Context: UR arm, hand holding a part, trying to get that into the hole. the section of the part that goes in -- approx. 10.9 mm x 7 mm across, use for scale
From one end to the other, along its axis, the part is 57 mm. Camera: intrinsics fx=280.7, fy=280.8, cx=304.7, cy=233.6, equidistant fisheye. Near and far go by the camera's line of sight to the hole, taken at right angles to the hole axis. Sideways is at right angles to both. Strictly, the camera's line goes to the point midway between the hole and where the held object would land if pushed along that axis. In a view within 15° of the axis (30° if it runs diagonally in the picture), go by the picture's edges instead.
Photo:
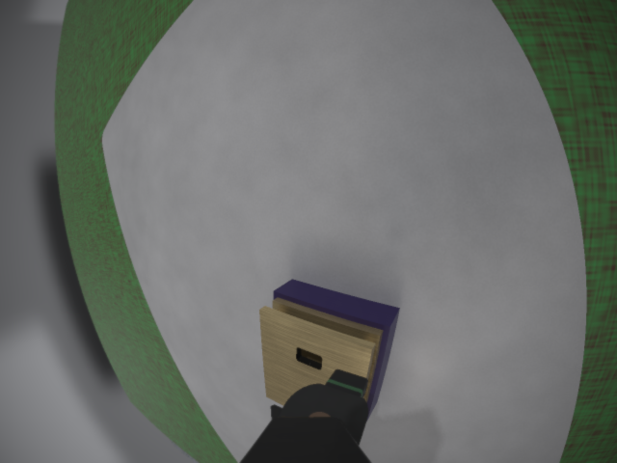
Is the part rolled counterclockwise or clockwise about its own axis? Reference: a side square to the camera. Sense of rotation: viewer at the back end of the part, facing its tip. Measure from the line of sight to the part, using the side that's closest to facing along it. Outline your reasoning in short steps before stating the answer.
Across its tip, its midline runs from (335, 375) to (366, 385)
Square to the camera, that would run from (336, 373) to (365, 388)
So it's rolled about 14° counterclockwise
Answer: Counterclockwise

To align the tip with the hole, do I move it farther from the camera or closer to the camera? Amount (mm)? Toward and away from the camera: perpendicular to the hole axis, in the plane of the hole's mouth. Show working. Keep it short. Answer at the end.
Tip at (350, 381), hole at (308, 358)
Gap along the axis ≈ 10.7 mm
Pushed straight in, it lands at (363, 361)
Its miss has a component of 30.3 px closer to the camera
Scale that way ≈ 1.93 px/mm
Offset = 30.3 / 1.93 = 15.7 mm
Answer: Farther, 15.7 mm

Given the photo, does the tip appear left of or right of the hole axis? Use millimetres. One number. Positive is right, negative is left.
+16.0

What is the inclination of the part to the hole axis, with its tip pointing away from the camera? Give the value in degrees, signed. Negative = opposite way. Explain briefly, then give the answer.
If it were straight, the part would be seen about 48° from end-on
It's seen about 46° from end-on
Its back end leans 48 - 46 = 2° closer to the camera, so its tip points farther from the camera
Answer: +2

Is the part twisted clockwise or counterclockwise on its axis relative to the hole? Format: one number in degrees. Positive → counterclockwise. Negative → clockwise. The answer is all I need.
0
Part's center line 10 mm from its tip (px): (337, 402)
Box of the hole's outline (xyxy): [296, 346, 322, 370]
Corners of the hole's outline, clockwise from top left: (296, 346), (322, 356), (321, 370), (296, 360)
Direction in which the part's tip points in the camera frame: [0.47, -0.21, 0.85]
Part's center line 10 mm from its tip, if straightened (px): (336, 402)
